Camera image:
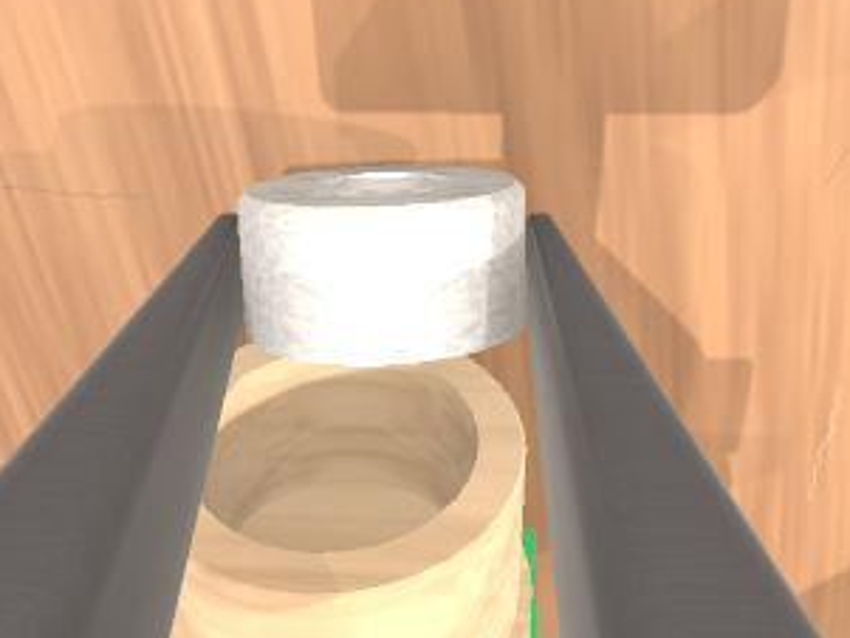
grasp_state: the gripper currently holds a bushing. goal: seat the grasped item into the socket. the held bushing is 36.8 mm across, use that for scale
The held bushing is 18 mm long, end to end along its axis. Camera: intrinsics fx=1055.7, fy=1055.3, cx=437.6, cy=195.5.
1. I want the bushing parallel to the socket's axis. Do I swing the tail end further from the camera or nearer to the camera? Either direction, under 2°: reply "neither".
Nearer

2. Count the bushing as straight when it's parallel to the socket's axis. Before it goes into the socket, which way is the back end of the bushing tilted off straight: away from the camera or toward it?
The back end is tilted 20° away from the camera.

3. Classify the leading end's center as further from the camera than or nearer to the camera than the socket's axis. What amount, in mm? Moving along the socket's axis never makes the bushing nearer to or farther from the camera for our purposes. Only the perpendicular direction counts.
4.4 mm further

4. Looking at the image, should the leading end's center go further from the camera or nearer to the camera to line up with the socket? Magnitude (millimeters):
4.4 mm nearer

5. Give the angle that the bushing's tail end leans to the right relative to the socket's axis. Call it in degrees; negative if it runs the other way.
0

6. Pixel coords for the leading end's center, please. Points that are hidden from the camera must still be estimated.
(387, 320)

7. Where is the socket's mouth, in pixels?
(334, 438)

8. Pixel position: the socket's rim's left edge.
(188, 448)

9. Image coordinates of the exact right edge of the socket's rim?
(477, 429)

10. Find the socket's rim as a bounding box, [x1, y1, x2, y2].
[188, 349, 477, 552]

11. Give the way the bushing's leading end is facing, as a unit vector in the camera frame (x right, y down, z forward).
[0.03, 0.99, 0.16]

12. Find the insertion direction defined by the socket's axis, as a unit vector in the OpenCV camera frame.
[0.00, 0.87, 0.50]

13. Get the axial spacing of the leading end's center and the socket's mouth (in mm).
16.0

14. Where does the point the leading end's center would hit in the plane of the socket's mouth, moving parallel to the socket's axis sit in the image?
(390, 413)

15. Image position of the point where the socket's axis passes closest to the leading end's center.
(328, 344)

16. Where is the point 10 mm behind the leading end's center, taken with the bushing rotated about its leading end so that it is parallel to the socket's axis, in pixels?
(385, 256)

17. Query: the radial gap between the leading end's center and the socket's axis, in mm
8.9
